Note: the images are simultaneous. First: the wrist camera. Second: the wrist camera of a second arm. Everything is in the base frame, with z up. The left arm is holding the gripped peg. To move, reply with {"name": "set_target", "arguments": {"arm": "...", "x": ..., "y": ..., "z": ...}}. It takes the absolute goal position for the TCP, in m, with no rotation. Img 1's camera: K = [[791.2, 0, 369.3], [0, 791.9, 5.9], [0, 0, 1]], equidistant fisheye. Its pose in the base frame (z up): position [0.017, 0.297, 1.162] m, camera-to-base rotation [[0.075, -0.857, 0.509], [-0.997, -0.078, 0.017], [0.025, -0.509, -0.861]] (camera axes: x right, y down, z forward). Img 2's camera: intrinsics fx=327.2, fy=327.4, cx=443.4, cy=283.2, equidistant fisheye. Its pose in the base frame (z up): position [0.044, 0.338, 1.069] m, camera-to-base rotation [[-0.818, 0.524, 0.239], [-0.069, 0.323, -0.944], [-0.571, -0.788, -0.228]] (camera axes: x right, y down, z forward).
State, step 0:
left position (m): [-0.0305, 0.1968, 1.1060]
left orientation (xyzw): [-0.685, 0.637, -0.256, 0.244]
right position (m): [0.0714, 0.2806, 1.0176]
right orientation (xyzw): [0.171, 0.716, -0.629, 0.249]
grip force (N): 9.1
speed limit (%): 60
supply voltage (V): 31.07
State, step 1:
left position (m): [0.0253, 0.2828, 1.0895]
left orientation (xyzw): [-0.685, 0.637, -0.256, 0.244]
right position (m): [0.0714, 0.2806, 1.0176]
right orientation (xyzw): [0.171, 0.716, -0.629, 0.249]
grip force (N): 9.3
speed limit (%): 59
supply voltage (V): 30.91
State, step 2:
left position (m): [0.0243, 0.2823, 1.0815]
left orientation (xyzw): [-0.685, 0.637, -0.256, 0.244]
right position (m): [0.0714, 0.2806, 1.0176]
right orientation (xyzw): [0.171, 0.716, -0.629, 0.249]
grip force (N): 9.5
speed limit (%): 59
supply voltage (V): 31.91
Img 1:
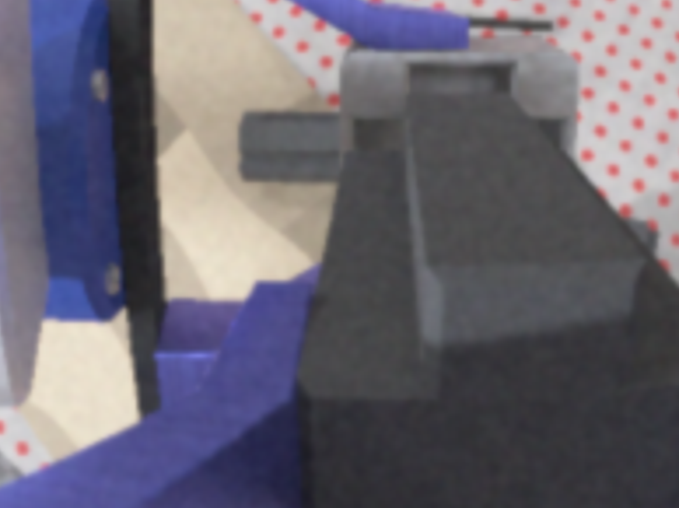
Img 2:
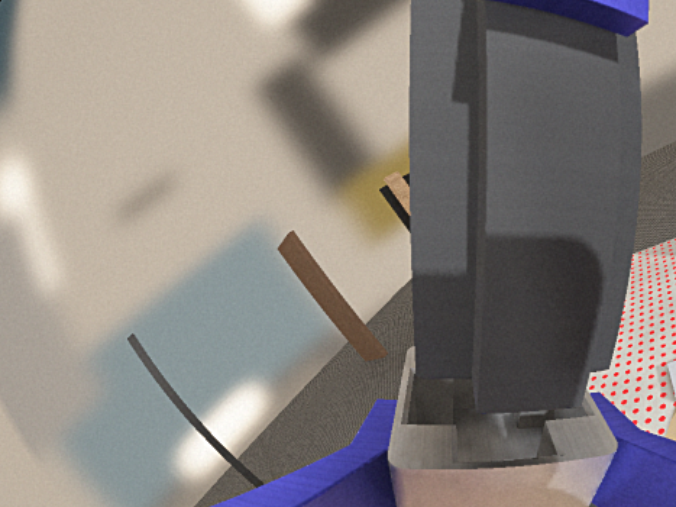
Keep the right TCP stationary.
{"name": "set_target", "arguments": {"arm": "right", "x": 0.0714, "y": 0.2806, "z": 1.0176}}
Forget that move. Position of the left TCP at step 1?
[0.0253, 0.2828, 1.0895]
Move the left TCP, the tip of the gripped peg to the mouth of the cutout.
{"name": "set_target", "arguments": {"arm": "left", "x": 0.0318, "y": 0.2808, "z": 1.0741}}
